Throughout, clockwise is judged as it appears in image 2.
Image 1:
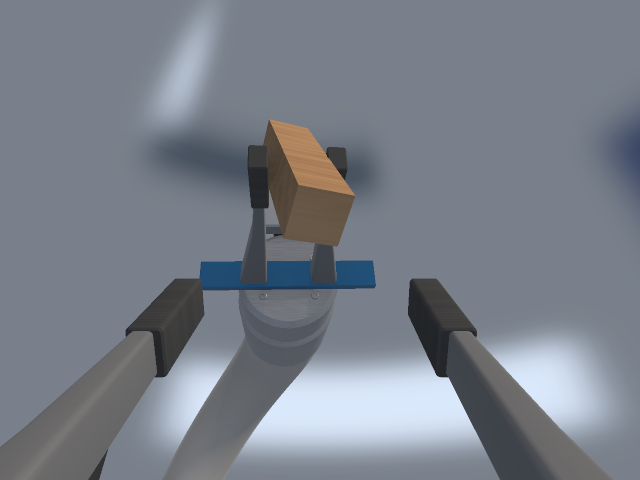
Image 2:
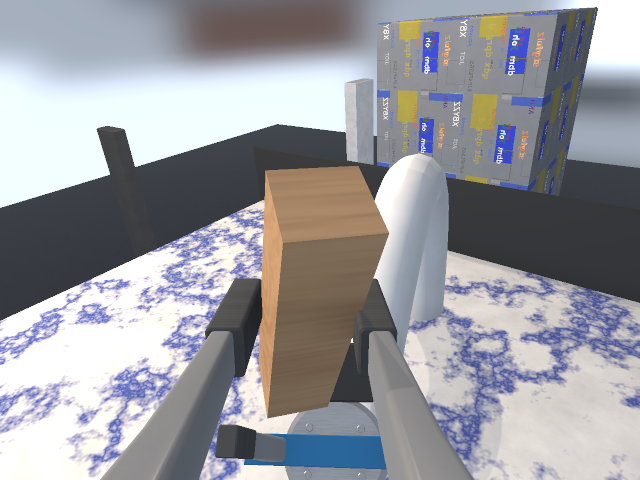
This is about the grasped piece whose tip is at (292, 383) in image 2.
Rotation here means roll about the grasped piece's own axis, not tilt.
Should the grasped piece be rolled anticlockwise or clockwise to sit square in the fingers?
clockwise
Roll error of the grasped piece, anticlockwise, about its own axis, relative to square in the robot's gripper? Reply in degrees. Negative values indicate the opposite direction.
13.4
